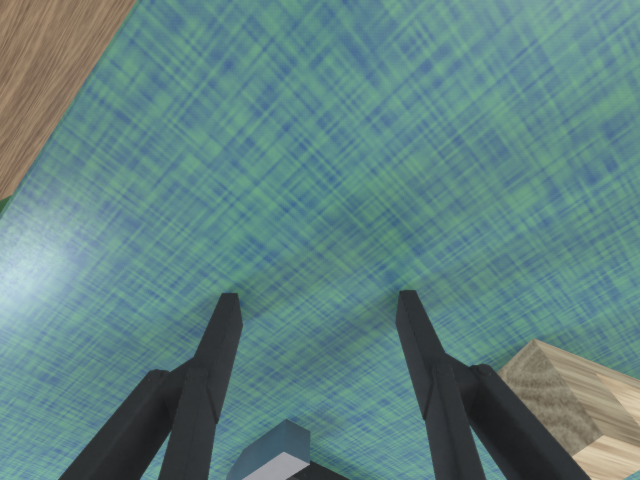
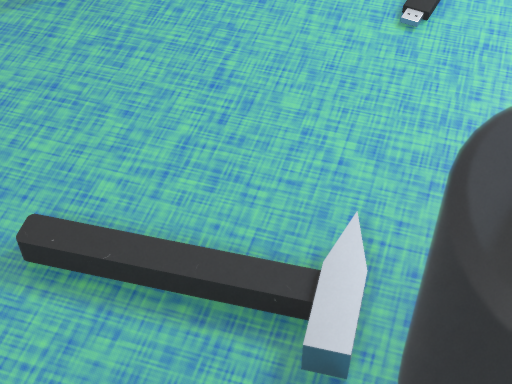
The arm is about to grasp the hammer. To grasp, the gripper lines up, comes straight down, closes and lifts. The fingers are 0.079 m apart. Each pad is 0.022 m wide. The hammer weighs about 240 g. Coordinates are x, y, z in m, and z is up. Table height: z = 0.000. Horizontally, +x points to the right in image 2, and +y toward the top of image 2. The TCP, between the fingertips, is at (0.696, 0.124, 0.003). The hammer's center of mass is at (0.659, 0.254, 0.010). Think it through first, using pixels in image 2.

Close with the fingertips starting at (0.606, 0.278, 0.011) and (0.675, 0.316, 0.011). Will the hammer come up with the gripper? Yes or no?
Open fingertips: (206, 255) and (343, 197)
Their height above the table: 0.011 m
Way in: a finger hits the hammer at (183, 242).
Answer: No
